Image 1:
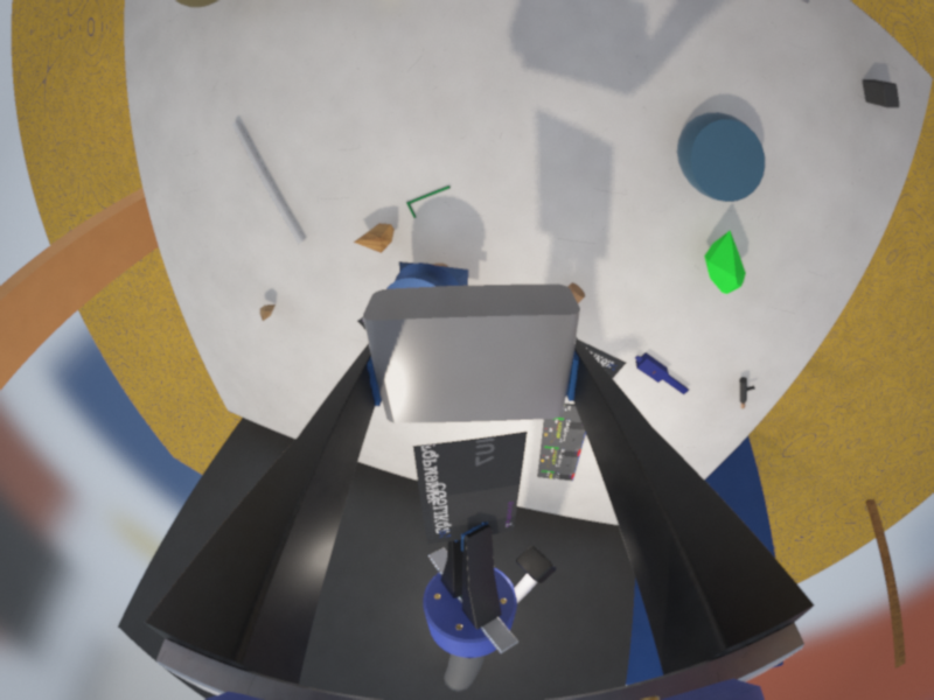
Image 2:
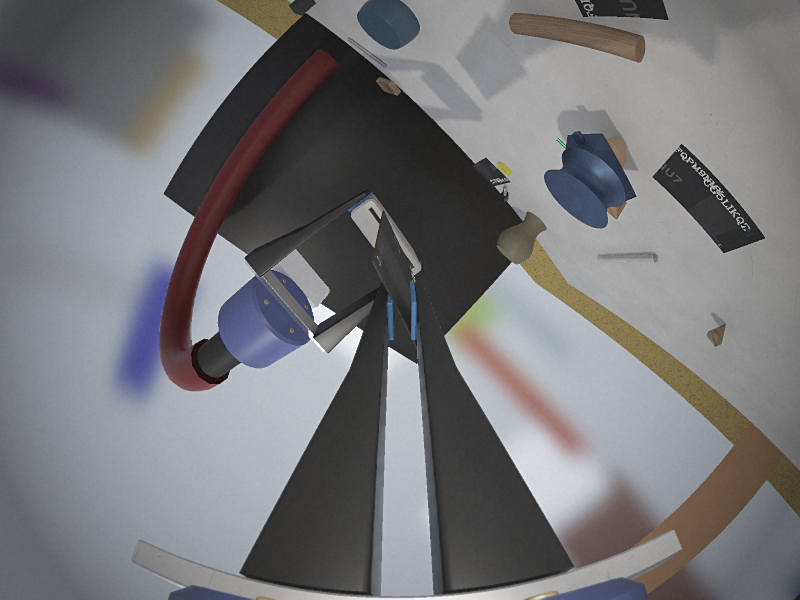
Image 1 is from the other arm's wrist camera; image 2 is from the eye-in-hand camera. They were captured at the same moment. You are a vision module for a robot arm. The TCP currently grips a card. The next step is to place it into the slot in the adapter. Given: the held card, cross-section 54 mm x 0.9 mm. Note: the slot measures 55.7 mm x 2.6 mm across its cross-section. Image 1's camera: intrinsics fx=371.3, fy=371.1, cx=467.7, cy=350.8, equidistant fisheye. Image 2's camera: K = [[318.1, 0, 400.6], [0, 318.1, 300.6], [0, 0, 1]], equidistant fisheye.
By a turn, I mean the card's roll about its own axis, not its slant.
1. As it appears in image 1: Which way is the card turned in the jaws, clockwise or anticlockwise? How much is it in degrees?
22.5° clockwise

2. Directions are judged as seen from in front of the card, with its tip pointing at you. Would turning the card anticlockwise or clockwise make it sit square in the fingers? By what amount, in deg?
22.5° anticlockwise
